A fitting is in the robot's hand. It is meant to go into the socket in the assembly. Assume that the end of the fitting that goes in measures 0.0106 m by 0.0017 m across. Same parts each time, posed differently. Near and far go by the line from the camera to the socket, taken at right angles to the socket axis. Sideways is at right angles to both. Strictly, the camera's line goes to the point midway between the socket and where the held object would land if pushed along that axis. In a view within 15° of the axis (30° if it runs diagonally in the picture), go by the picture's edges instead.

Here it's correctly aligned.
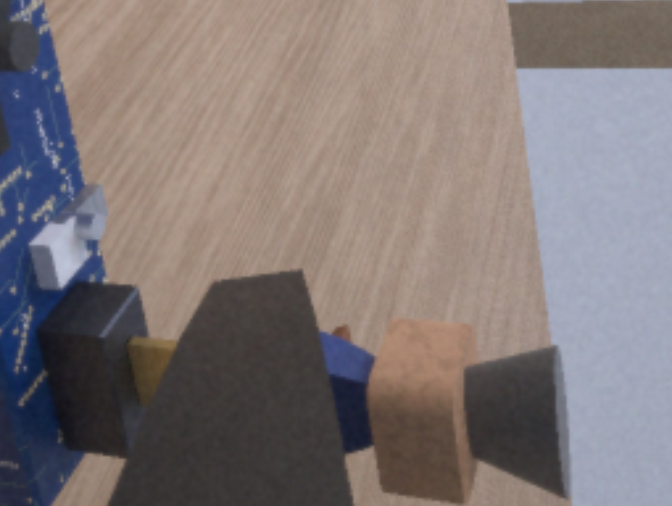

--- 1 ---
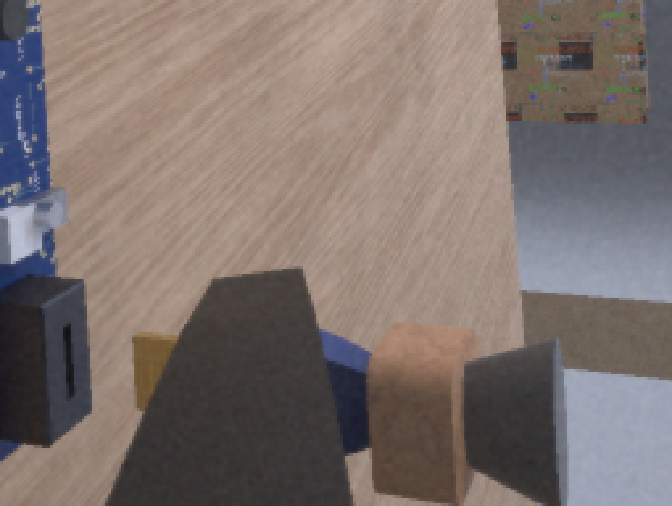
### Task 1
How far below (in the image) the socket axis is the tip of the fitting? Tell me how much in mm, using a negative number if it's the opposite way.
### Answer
0.0
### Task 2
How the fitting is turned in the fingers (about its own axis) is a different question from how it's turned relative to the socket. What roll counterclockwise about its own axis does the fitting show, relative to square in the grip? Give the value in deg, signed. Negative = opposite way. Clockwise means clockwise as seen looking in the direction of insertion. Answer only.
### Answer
-16
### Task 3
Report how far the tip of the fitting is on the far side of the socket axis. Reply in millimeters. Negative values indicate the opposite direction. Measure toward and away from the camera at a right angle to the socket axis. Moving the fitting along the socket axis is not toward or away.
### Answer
0.0
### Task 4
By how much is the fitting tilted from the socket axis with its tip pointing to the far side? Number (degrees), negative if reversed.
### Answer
0

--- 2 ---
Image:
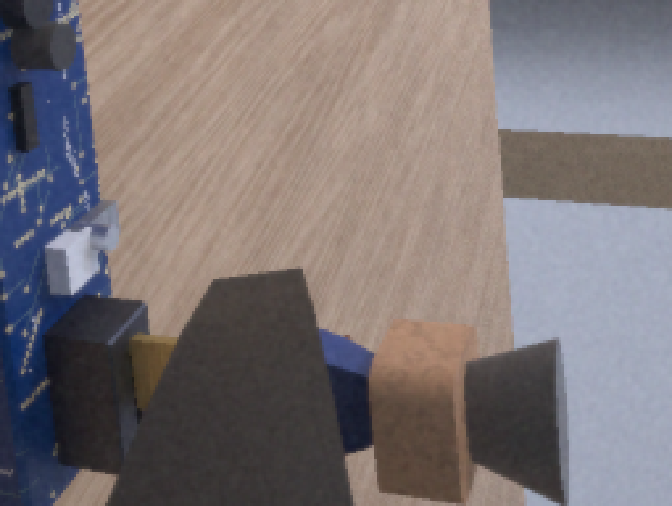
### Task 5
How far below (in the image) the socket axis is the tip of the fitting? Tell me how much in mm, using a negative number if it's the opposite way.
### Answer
-2.1
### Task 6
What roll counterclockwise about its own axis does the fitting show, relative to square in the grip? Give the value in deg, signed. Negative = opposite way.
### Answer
-9
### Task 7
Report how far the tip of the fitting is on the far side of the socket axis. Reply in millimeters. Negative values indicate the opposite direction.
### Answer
-1.7
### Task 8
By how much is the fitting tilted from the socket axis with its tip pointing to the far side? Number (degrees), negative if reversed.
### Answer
1

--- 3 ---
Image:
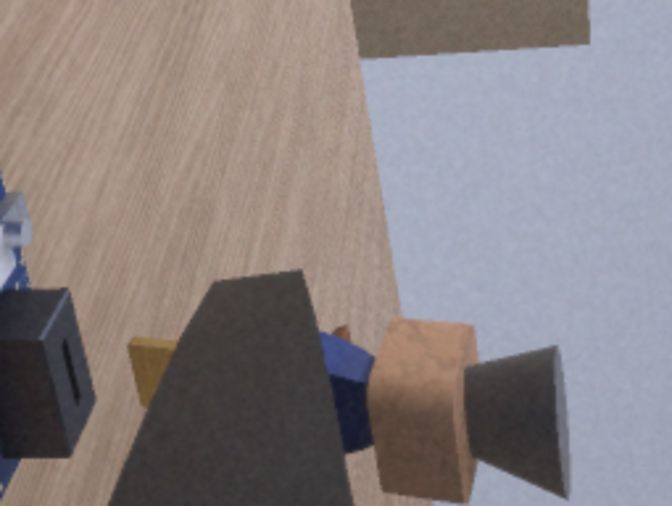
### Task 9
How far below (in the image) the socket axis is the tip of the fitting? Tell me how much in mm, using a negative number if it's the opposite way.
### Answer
0.0
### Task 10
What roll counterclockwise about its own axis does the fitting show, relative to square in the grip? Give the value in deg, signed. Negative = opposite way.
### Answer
0
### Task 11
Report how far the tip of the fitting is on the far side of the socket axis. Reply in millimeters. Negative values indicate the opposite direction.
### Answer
0.1
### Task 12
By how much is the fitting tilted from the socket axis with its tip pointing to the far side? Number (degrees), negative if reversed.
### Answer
8

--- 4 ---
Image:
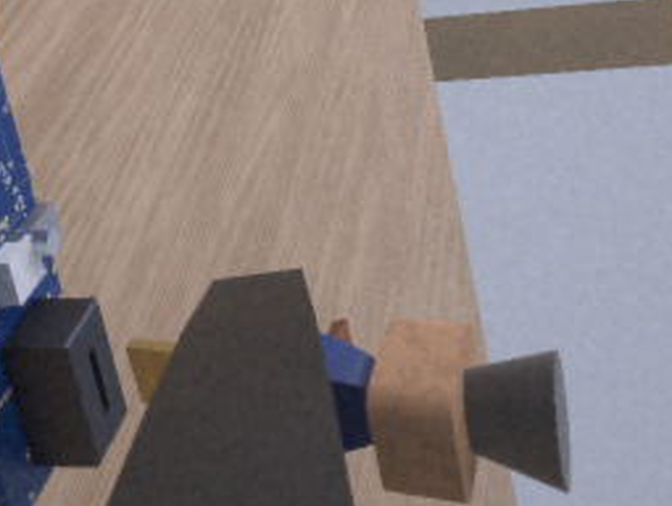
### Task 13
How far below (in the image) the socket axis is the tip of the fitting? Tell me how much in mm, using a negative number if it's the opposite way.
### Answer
-1.4
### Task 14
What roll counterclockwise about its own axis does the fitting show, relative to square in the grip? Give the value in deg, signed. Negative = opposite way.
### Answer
6
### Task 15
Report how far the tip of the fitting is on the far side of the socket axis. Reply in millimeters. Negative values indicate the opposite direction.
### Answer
-1.8
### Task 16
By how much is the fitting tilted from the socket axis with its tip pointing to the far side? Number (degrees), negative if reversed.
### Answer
3

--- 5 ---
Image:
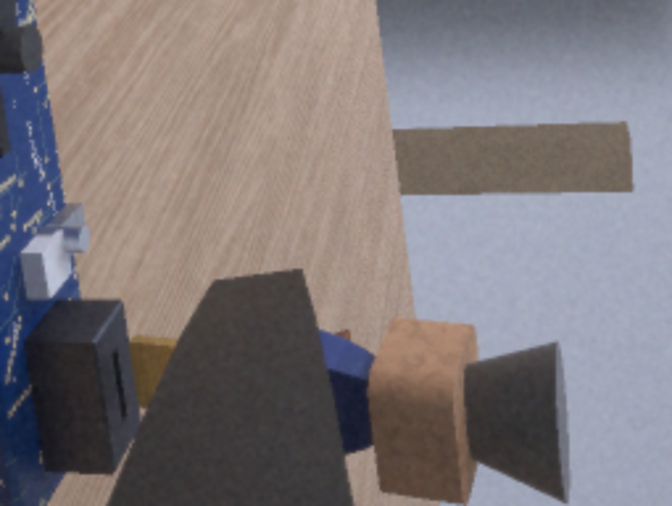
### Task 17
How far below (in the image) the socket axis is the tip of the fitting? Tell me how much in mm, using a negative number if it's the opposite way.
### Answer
-1.9
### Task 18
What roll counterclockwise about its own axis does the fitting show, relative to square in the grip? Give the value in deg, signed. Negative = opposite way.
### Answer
-5
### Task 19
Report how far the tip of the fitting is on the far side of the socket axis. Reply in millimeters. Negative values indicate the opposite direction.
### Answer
-1.3
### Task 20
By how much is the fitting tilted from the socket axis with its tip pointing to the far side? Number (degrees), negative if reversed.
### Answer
7

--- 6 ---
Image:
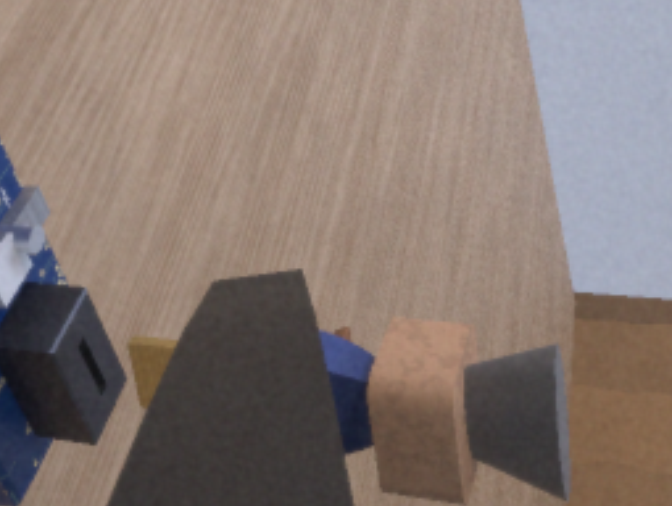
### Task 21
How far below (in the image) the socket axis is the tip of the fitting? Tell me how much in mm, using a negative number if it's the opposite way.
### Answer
-0.1
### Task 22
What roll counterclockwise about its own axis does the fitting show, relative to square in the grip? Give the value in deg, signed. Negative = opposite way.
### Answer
-2
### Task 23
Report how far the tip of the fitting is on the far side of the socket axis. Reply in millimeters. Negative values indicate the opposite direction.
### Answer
0.0
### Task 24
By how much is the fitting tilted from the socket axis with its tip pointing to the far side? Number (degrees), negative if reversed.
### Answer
0

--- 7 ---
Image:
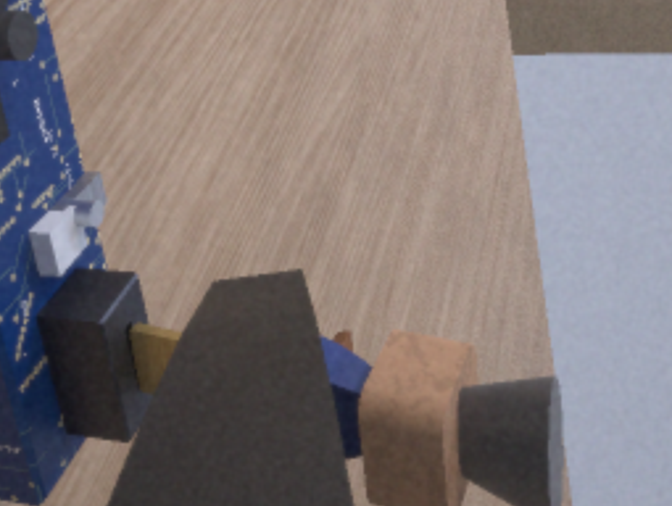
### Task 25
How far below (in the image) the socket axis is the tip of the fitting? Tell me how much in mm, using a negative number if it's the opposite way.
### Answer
0.0
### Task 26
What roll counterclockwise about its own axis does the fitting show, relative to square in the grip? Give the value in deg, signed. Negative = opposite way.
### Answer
0
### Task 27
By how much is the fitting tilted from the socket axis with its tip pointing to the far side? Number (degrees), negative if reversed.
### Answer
2
